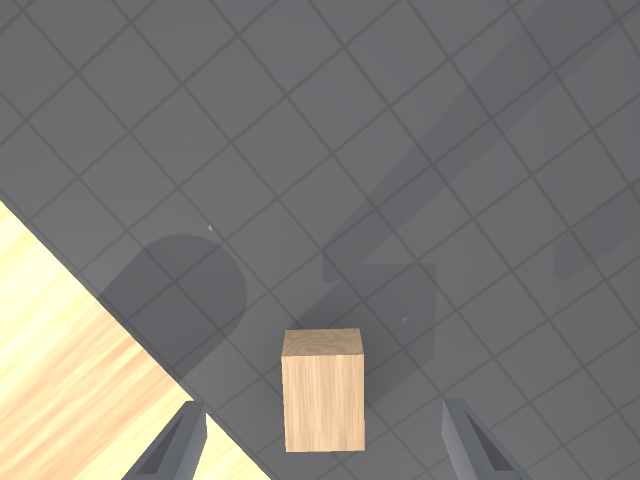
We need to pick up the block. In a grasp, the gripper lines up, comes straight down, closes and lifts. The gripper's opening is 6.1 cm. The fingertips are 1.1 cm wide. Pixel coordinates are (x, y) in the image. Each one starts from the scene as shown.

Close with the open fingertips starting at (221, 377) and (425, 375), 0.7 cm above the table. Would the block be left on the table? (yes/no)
no

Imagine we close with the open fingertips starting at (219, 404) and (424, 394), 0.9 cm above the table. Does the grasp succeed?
Yes.

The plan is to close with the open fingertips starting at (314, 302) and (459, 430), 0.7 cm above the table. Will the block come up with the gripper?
No.

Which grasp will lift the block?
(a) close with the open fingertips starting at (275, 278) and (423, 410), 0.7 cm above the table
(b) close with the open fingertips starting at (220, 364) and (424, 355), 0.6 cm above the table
(b)

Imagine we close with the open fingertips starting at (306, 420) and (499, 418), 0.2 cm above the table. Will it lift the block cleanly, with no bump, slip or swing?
No.

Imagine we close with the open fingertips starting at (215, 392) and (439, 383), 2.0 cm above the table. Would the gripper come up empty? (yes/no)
yes
